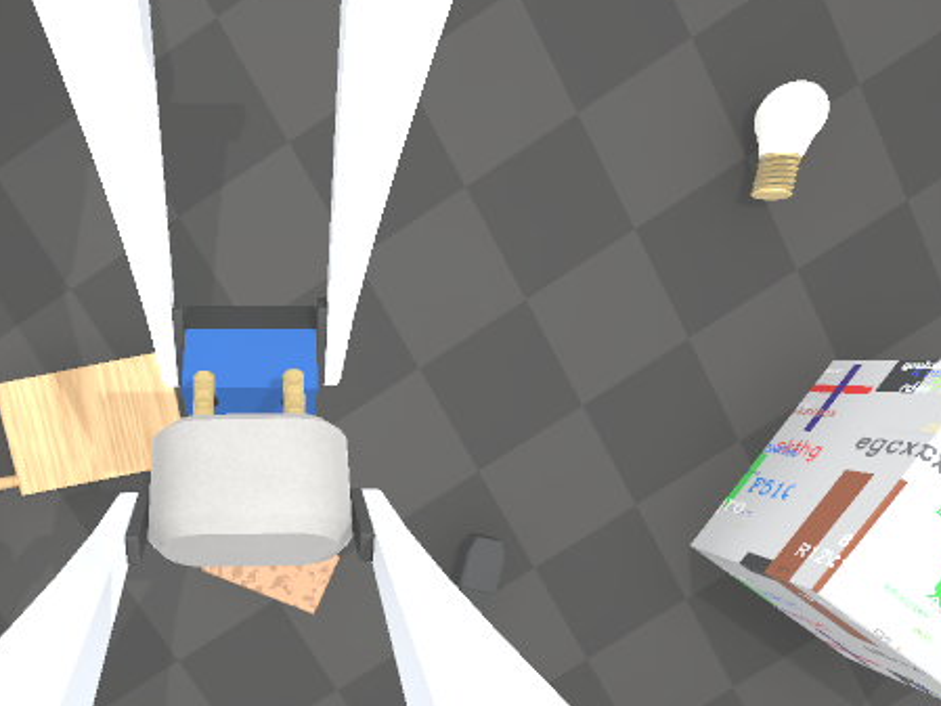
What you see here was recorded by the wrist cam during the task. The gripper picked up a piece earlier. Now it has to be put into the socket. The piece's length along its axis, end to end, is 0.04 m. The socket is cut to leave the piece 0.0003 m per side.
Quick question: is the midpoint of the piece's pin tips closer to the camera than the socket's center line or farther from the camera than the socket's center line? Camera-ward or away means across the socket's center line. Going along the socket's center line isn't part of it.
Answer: Closer
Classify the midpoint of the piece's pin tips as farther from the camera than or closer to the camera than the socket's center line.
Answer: Closer
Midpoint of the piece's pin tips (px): [248, 373]
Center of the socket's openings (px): [249, 401]
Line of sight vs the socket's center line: 57 deg
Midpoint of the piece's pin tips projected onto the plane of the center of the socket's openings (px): [248, 369]
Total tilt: 2 deg
